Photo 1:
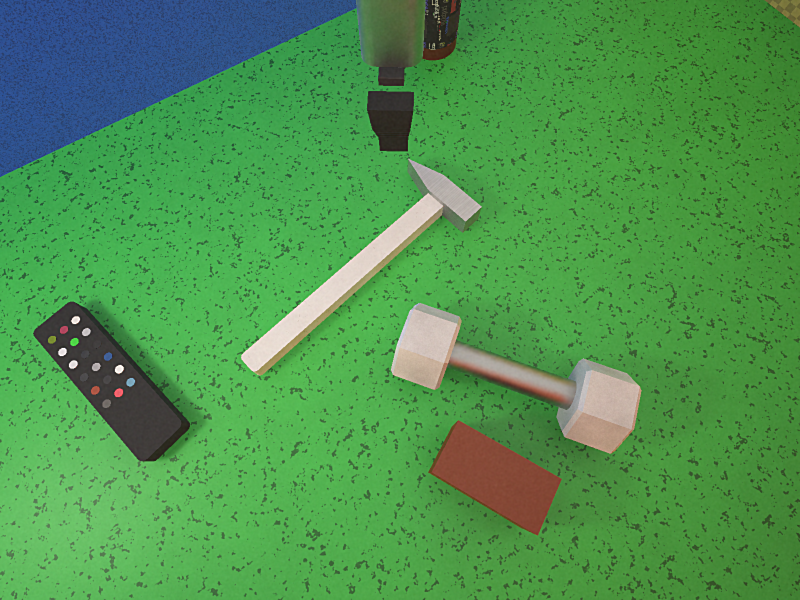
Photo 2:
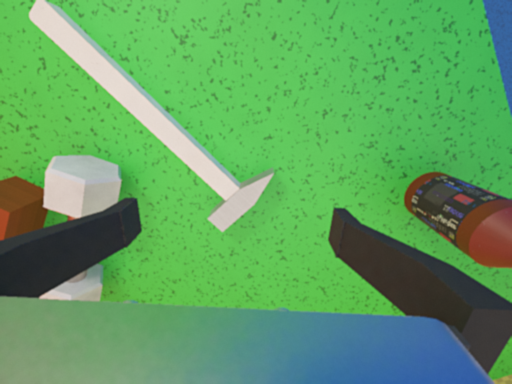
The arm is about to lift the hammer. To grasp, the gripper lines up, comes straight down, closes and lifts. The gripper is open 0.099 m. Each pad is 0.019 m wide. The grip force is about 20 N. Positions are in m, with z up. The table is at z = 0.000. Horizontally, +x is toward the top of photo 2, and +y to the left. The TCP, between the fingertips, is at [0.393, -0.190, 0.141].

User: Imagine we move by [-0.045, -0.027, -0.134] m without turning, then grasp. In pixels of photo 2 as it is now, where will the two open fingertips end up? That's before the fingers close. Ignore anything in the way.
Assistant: [228, 197] and [317, 201]

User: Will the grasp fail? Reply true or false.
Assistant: true

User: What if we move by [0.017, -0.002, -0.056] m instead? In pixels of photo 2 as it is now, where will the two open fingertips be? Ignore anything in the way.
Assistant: [176, 158] and [314, 165]

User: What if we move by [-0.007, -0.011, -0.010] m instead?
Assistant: [169, 218] and [343, 226]

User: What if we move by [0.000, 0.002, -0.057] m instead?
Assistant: [174, 180] and [307, 187]

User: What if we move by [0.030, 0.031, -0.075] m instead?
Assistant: [138, 135] and [267, 141]
